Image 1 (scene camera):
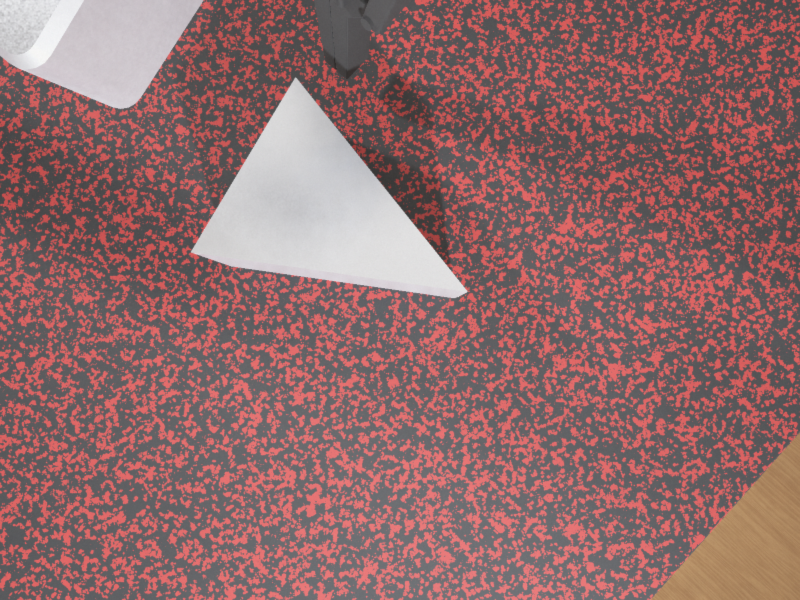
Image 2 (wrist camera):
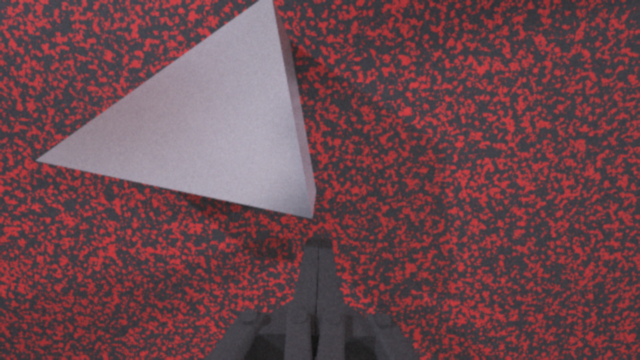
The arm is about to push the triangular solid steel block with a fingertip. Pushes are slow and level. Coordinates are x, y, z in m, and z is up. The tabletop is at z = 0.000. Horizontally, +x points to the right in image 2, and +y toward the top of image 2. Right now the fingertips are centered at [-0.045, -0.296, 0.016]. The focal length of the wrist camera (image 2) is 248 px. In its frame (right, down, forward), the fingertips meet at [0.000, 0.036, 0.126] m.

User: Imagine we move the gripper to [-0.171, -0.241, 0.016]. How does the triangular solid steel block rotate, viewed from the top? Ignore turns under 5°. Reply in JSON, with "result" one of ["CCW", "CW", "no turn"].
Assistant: {"result": "no turn"}

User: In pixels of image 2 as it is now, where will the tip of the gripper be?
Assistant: [53, 141]

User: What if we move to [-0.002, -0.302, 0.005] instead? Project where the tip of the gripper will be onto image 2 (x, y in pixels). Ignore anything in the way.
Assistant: [397, 252]
